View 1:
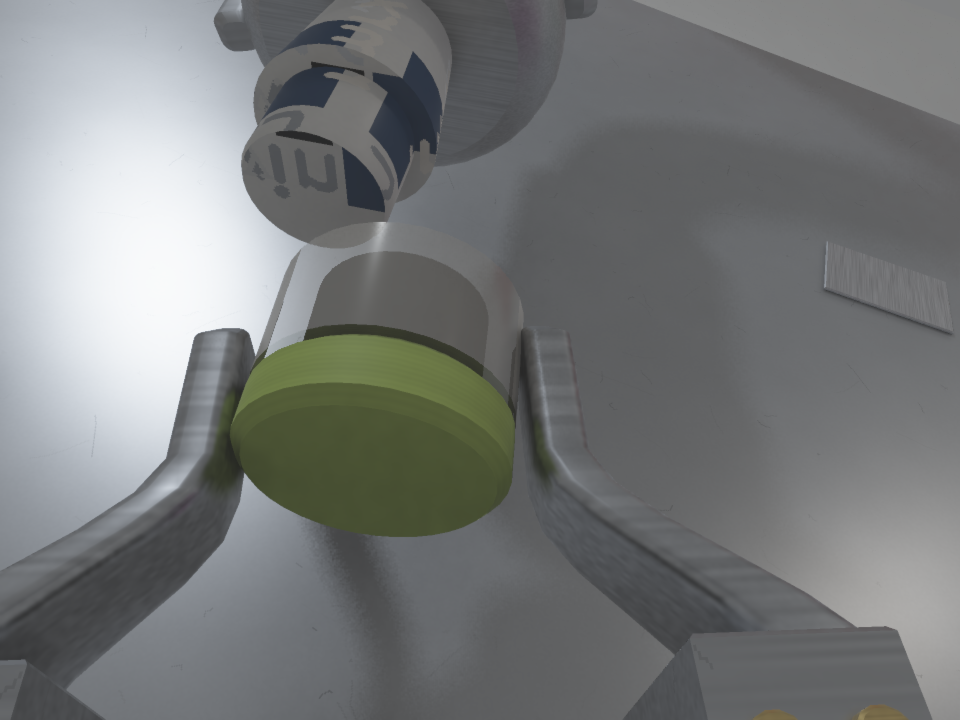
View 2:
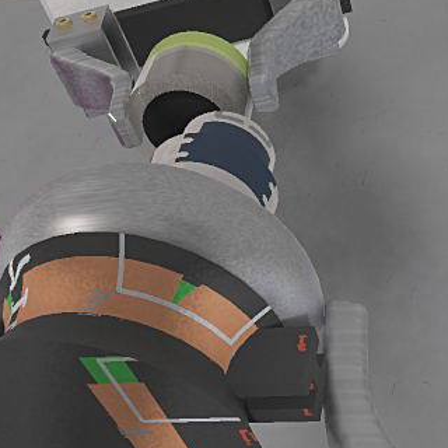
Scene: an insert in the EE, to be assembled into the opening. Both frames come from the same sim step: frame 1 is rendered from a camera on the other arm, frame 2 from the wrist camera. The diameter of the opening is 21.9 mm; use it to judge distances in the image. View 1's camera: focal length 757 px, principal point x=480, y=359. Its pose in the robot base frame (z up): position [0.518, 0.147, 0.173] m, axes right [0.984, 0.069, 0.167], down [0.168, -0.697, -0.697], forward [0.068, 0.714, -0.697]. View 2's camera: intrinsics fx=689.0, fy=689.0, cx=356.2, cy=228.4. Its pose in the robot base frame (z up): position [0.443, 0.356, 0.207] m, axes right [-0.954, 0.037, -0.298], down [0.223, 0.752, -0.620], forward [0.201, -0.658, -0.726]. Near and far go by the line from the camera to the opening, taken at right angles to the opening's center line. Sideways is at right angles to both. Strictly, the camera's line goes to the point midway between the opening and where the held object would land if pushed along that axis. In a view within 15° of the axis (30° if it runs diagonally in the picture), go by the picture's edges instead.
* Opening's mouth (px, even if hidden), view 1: x=403, y=314
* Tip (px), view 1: x=313, y=193
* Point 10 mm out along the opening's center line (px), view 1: x=414, y=259
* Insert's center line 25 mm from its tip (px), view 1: x=365, y=92
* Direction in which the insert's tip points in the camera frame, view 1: [-0.20, 0.78, -0.60]
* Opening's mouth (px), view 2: x=186, y=127
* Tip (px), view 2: x=229, y=149
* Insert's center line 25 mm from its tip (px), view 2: x=199, y=220
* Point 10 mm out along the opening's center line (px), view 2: x=178, y=150
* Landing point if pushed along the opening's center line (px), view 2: x=239, y=107
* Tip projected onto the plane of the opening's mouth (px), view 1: x=281, y=285
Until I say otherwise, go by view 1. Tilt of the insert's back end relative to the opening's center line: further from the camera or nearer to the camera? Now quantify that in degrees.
Nearer, 3°
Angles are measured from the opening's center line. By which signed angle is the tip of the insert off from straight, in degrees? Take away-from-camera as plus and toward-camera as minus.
+3°
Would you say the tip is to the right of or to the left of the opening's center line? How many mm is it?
Left, 15.5 mm
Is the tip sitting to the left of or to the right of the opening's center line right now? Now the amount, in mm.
Left, 15.5 mm
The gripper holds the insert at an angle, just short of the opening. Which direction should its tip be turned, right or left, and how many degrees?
Right, 6 degrees
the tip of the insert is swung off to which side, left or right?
left
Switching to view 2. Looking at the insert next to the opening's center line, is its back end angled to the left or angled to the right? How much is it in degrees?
Left, 6°
